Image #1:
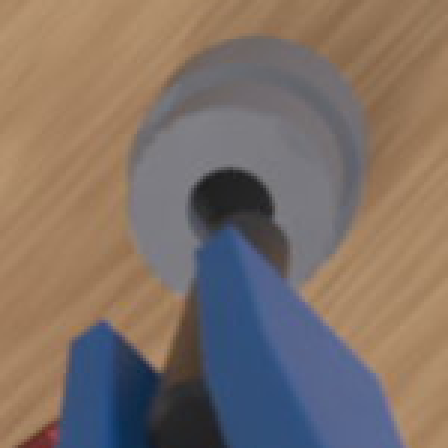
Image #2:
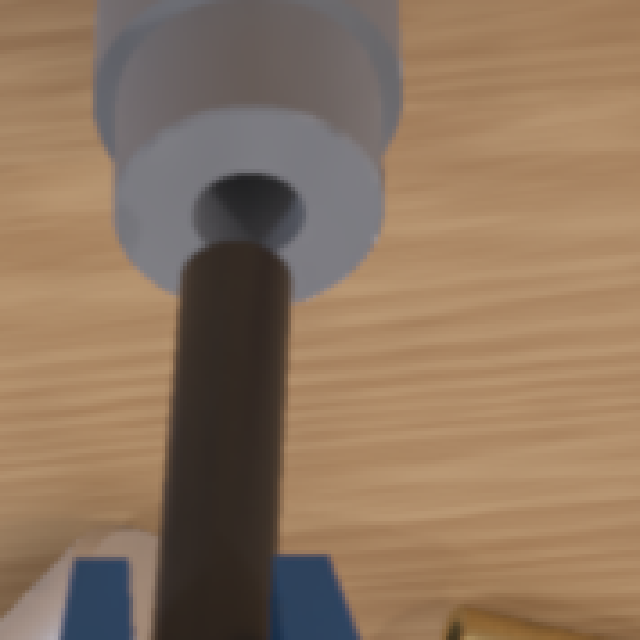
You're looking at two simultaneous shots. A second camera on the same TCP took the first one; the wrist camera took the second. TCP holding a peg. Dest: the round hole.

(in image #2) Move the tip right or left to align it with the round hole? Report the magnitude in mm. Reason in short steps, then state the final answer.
Tip at (236, 272), round hole at (248, 215)
Gap along the axis ≈ 10.0 mm
Pushed straight in, it lands at (236, 187)
Its miss has a component of 12.0 px left
Scale that way ≈ 12.1 px/mm
Offset = 12.0 / 12.1 = 1.0 mm
Answer: Right, 1.0 mm

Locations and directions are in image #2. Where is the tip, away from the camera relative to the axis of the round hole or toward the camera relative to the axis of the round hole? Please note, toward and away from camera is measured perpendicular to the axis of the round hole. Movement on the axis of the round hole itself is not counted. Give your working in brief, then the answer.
Image #2: tip at (236, 272), round hole at (248, 215)
Image #1: tip at (247, 252), round hole at (230, 211)
Let g be the gap along the axis, d the offset away from image #2's camera, and s the offset to the right in image #2
s ≈ -1.0 mm
In image #2 it looks 4.4 mm out along the axis: 0.68 g + 0.74 d = 4.4
In image #1 it looks 3.3 mm across the axis (right is positive): -0.89 d - 0.45 s = 3.3
Solving: g = 10.0 mm, d = -3.2 mm
Answer: Toward

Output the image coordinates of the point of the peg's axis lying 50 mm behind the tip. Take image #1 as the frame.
(211, 398)

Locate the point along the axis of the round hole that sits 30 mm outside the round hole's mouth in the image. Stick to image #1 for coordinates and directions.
(196, 290)

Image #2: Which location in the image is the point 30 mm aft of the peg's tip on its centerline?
(217, 558)

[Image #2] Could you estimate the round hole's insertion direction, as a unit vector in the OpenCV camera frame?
[0.04, -0.82, 0.57]

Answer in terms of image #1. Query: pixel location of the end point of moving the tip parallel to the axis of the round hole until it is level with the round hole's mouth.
(256, 227)
